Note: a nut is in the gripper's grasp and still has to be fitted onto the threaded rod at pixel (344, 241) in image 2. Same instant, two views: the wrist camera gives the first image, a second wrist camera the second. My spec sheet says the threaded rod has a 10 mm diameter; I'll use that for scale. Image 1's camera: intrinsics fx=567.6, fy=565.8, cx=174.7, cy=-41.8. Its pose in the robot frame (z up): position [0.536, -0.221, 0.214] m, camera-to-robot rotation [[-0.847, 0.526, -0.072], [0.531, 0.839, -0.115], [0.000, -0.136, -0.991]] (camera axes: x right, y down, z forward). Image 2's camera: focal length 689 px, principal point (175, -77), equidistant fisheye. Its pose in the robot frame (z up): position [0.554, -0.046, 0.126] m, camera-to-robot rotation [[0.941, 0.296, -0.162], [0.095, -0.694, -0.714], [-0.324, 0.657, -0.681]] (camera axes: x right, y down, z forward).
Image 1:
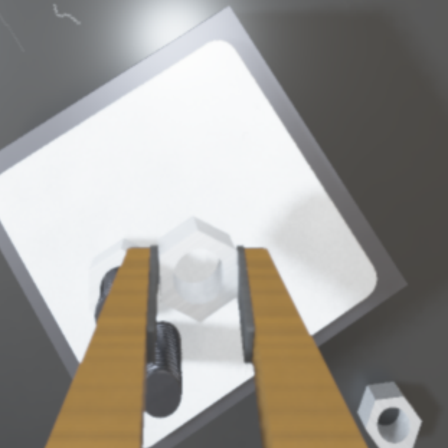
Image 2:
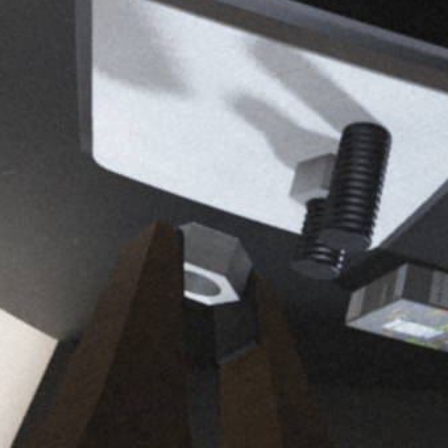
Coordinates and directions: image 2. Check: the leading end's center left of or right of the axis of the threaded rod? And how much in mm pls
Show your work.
Leading end at (208, 246), threaded rod at (344, 241)
Gap along the axis ≈ 1.2 mm
Pushed straight on, it lands at (210, 241)
Its miss has a component of 128.7 px left
Scale that way ≈ 5.42 px/mm
Offset = 128.7 / 5.42 = 23.7 mm
=> left, 23.7 mm
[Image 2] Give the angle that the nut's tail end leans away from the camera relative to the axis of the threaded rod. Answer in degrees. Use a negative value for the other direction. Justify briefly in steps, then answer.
If it were straight, the nut would be seen about 71° from end-on
It's seen about 65° from end-on
Its tail end leans 71 - 65 = 6° closer to the camera, so its leading end points farther from the camera
=> -6
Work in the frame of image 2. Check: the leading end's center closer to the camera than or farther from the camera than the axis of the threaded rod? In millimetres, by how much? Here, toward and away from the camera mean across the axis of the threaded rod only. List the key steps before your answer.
Image 2: leading end at (208, 246), threaded rod at (344, 241)
Image 1: leading end at (194, 257), threaded rod at (160, 395)
Let g be the gap along the axis, d the offset away from image 2's camera, and s the offset to the right in image 2
s ≈ -23.8 mm
In image 2 it looks 6.6 mm out along the axis: 0.93 g + 0.37 d + 0.04 s = 6.6
In image 1 it looks -24.4 mm out along the axis: 0.5 g - 0.65 d + 0.58 s = -24.4
Solving: g = 1.3 mm, d = 17.3 mm
=> farther, 17.3 mm
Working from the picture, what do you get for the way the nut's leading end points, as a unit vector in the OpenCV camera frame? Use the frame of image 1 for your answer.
[-0.09, 0.06, 0.99]
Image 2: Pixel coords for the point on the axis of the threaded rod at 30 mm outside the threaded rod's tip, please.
(300, 407)
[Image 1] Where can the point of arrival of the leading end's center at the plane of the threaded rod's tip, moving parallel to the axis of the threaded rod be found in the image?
(193, 255)
